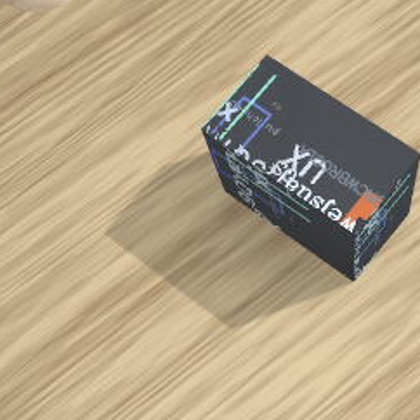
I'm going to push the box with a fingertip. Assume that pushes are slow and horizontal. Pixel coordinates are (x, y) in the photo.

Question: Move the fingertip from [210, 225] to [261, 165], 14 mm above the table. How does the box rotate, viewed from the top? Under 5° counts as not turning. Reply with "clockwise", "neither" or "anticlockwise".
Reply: clockwise
